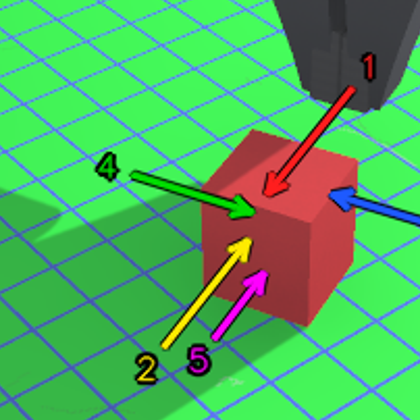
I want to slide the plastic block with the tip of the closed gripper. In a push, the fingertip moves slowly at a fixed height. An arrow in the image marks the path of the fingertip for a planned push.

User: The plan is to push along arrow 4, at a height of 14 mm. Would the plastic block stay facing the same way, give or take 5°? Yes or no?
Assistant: Yes
